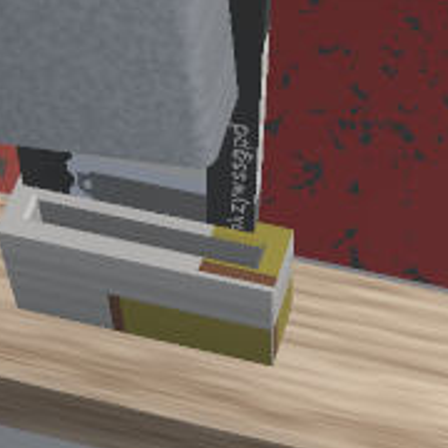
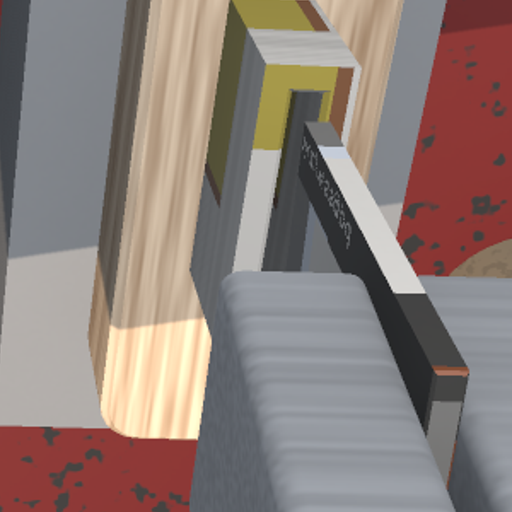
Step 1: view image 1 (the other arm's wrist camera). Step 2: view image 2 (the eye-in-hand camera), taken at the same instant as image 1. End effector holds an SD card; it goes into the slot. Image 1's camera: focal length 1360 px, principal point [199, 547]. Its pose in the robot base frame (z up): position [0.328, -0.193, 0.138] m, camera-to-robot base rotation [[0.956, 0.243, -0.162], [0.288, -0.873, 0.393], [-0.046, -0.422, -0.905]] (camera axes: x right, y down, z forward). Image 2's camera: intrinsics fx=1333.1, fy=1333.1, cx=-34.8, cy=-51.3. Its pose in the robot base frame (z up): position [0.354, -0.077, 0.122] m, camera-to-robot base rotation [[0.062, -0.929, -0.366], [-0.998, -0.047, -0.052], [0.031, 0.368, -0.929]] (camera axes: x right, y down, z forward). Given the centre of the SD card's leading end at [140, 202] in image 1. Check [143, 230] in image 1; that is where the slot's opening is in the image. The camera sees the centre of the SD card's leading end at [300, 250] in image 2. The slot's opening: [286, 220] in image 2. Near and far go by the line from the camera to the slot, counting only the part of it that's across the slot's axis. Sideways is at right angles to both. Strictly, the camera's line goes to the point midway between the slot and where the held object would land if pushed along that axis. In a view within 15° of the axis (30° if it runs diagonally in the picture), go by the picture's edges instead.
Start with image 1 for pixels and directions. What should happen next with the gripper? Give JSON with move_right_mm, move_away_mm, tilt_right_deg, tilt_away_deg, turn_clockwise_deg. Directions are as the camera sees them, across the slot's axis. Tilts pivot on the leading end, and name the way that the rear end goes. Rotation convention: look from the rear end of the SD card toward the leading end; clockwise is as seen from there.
{"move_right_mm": 0.0, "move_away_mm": 0.0, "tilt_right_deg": -3, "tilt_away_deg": -1, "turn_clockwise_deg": 2}
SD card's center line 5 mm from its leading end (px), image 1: [137, 167]
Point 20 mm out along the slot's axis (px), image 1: [125, 89]
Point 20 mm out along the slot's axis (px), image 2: [356, 374]
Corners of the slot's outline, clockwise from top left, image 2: [293, 93], [324, 95], [280, 338], [251, 337]
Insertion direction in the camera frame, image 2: [-0.03, -0.37, 0.93]
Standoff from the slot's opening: 4.4 mm
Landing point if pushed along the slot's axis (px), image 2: [286, 220]
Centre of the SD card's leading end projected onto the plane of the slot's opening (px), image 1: [143, 230]

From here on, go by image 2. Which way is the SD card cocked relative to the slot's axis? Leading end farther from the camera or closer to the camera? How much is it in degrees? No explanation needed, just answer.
Farther, 3°

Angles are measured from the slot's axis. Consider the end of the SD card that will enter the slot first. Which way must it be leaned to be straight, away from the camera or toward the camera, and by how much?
Toward the camera, 3°
